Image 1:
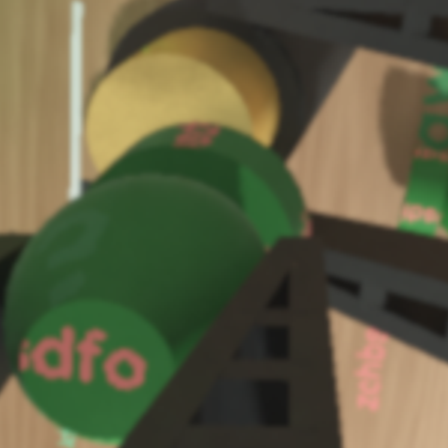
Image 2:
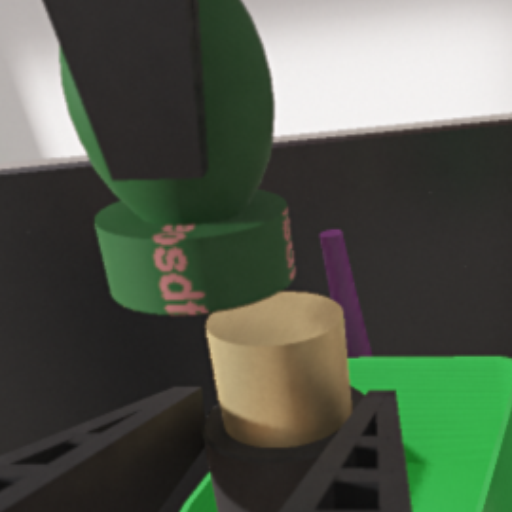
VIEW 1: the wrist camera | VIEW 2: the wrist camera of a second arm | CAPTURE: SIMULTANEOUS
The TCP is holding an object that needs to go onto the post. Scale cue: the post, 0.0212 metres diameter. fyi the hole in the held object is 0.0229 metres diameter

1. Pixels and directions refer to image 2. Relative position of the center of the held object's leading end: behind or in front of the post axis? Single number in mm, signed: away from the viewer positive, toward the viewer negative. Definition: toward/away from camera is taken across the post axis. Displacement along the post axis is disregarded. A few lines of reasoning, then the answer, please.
Image 2: leading end at (206, 281), post at (275, 317)
Image 1: leading end at (205, 222), post at (170, 136)
Let g be the gap along the axis, d the offset away from image 2's camera, and s the offset to the right in image 2
s ≈ -9.2 mm
In image 2 it looks 6.3 mm out along the axis: 0.92 g + 0.39 d + 0.01 s = 6.3
In image 1 it looks 4.6 mm out along the axis: 0.36 g + 0.77 d - 0.53 s = 4.6
Solving: g = 8.9 mm, d = -4.5 mm
Answer: -4.5

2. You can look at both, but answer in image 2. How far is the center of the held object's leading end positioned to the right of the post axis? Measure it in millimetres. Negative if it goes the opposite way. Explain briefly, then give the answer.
Leading end at (206, 281), post at (275, 317)
Gap along the axis ≈ 8.9 mm
Pushed straight on, it lands at (216, 336)
Its miss has a component of 62.0 px to the left
Scale that way ≈ 6.71 px/mm
Offset = 62.0 / 6.71 = 9.2 mm
Answer: -9.2
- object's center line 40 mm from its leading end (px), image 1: (106, 360)
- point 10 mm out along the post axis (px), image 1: (148, 158)
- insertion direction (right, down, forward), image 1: [0.01, -0.33, 0.94]
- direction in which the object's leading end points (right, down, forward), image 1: [0.01, -0.33, 0.94]
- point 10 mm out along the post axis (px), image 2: (267, 258)
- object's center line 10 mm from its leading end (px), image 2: (194, 214)
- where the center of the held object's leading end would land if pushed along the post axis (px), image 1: (221, 200)
